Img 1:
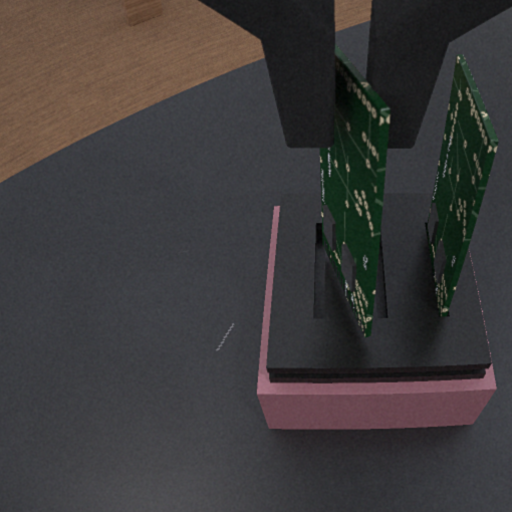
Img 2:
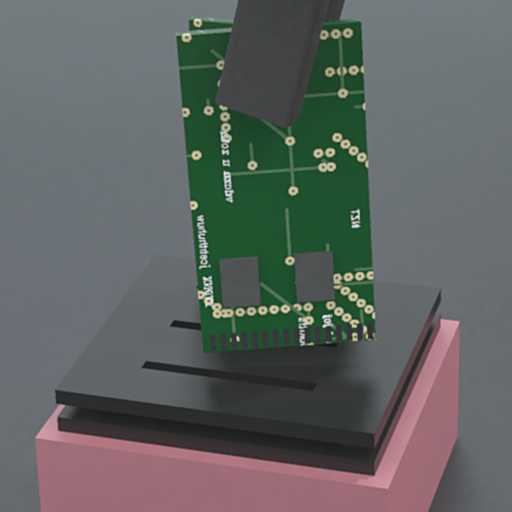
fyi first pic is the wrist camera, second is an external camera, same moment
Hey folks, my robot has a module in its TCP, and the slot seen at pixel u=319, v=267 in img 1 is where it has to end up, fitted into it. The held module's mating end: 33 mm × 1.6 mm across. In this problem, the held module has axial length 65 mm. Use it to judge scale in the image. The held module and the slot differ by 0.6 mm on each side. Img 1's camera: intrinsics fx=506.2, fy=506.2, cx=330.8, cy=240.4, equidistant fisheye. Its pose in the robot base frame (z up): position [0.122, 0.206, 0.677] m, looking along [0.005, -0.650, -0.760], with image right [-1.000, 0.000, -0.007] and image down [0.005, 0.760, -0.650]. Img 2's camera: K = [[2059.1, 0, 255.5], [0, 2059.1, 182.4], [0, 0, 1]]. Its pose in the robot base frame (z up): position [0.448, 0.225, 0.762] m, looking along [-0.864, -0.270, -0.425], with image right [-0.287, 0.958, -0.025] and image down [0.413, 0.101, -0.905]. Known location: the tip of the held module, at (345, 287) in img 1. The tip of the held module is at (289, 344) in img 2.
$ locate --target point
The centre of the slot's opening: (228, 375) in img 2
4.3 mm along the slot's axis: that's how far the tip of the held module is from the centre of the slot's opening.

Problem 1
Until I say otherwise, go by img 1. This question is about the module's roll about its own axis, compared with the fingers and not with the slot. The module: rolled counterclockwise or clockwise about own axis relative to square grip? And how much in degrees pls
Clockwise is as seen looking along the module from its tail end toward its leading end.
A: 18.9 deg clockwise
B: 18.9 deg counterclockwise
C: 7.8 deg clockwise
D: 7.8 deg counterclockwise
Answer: B

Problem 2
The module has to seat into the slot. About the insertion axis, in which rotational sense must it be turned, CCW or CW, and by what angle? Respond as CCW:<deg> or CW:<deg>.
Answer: CW:18.9

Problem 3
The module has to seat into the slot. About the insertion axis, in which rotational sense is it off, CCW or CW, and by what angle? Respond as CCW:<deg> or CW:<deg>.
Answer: CCW:18.9

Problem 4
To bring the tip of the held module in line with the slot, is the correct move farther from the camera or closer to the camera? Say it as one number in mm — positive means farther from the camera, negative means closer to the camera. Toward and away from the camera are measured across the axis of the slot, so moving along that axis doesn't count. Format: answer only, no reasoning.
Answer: 10.2

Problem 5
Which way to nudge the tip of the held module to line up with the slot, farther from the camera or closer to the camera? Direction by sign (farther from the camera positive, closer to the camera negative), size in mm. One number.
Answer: 10.2

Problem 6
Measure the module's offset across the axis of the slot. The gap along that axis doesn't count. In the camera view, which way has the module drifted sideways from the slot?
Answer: To the right

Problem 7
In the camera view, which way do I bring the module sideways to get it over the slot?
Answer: To the left

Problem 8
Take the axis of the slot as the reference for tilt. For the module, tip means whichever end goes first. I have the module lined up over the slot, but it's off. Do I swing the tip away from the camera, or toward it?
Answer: Away from the camera.

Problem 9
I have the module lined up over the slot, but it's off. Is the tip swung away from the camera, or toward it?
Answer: Toward the camera.

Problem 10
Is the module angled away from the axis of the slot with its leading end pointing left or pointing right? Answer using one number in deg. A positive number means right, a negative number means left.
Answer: 0.2

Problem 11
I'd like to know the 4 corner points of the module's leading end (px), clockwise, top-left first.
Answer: (322, 245), (328, 243), (370, 336), (364, 338)

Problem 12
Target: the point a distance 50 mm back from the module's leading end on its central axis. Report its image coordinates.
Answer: (347, 130)

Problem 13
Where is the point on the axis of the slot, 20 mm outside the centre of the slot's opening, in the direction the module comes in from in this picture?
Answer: (318, 219)

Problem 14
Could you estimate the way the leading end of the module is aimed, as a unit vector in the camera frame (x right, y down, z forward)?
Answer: [0.01, 0.68, 0.73]

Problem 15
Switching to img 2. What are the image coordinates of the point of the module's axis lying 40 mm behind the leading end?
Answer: (276, 153)

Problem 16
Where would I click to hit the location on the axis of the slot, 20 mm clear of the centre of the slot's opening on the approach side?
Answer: (225, 282)

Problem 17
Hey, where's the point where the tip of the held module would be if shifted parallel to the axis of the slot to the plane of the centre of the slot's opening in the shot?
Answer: (289, 364)

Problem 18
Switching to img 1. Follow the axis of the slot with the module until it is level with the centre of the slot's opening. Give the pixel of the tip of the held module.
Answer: (345, 296)
